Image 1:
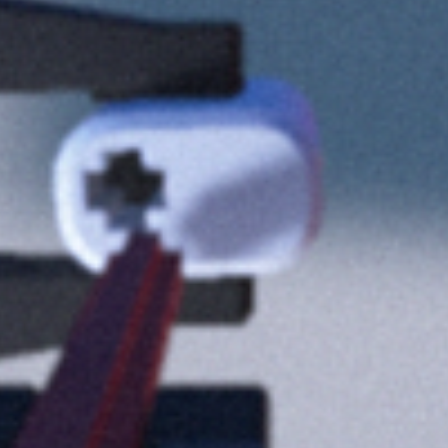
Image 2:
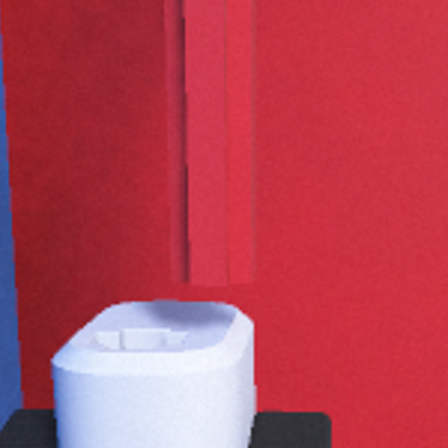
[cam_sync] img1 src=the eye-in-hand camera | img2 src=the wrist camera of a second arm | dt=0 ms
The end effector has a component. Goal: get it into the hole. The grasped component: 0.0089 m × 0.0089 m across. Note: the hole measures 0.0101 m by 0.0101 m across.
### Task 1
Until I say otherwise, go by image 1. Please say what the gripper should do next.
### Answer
Shift the component 3 mm left and 8 mm toward the top of the picture. Then guide it straight in.
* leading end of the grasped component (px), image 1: [147, 265]
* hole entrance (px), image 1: [125, 190]
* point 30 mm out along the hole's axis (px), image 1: [94, 235]
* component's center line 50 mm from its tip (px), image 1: [103, 387]
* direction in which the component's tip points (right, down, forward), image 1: [-0.06, -0.31, 0.95]
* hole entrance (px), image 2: [137, 338]
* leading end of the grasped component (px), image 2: [214, 280]
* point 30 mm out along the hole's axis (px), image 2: [123, 51]
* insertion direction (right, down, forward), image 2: [-0.02, 0.96, 0.30]
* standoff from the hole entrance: 6 mm
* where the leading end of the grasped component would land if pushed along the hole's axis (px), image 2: [215, 333]
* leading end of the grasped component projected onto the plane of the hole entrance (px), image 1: [151, 255]
